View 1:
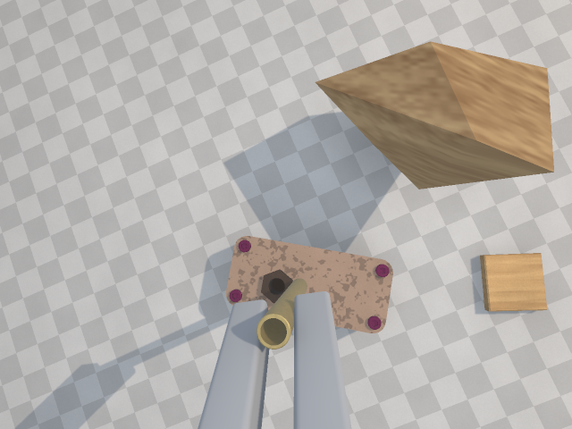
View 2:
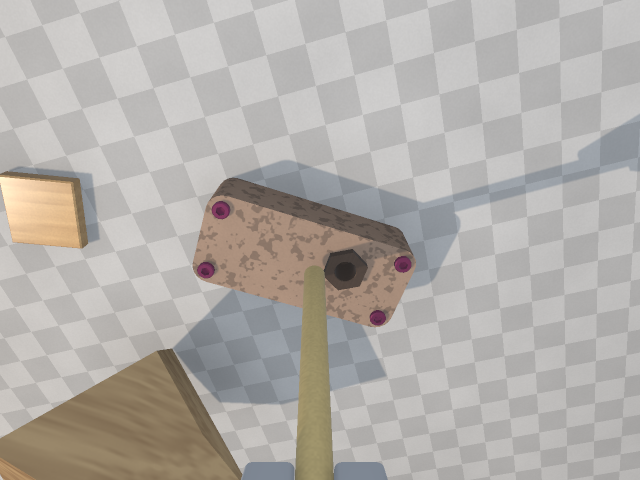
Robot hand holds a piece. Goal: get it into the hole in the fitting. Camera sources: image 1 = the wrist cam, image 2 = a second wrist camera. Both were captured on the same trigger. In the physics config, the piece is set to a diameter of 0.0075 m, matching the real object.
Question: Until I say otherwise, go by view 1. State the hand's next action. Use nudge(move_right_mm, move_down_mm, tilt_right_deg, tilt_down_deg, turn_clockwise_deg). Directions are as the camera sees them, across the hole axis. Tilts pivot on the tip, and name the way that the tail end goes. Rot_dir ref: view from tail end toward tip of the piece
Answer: nudge(-11.6, 0.7, 0, 0, 0)
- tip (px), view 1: (299, 286)
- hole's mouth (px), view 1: (276, 286)
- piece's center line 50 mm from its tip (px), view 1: (291, 299)
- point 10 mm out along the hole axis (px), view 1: (274, 288)
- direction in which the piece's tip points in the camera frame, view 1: [0.10, 0.10, 0.99]
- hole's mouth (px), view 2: (345, 271)
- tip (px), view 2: (314, 274)
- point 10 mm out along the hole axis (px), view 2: (347, 285)
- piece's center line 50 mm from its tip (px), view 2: (314, 371)
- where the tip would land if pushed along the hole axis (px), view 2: (314, 269)
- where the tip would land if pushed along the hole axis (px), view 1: (299, 285)

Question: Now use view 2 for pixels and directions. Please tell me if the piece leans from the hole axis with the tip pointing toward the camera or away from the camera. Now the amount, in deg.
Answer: 0°
